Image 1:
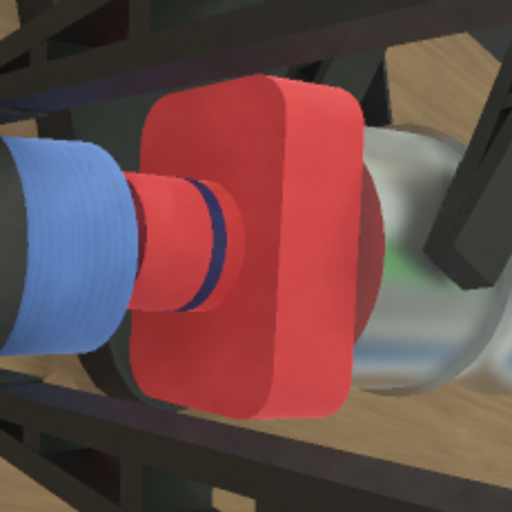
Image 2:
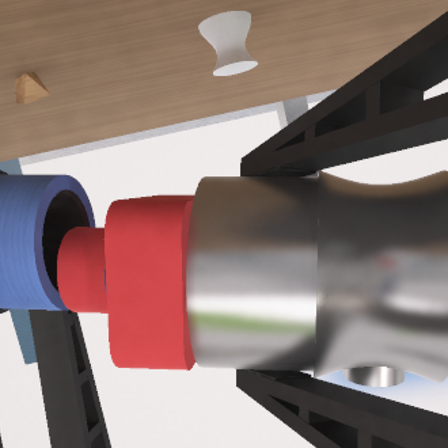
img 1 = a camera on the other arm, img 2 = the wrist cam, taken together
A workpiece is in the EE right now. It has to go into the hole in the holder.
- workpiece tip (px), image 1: (107, 239)
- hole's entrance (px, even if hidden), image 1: (76, 247)
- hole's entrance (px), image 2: (69, 243)
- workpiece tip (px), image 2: (74, 269)
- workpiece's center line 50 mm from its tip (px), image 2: (280, 273)
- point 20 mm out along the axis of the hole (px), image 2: (148, 244)
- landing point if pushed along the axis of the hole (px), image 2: (68, 269)
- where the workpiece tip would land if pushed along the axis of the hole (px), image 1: (98, 239)
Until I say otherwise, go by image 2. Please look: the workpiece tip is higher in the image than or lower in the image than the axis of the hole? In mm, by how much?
lower, 6.4 mm
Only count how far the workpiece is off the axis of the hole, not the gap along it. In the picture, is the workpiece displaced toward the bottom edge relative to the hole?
Yes
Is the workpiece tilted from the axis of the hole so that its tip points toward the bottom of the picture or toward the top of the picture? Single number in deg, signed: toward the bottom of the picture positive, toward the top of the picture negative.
0.0
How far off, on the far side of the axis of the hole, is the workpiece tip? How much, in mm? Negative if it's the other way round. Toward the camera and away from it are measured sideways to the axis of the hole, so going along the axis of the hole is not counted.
-0.3
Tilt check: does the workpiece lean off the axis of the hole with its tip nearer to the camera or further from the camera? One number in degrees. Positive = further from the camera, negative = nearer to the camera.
-2.4
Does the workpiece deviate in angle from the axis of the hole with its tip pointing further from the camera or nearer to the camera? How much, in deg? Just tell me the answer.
nearer, 2.4°
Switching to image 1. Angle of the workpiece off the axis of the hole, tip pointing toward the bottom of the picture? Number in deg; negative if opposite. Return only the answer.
-2.4
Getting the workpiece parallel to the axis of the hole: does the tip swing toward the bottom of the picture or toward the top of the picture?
down
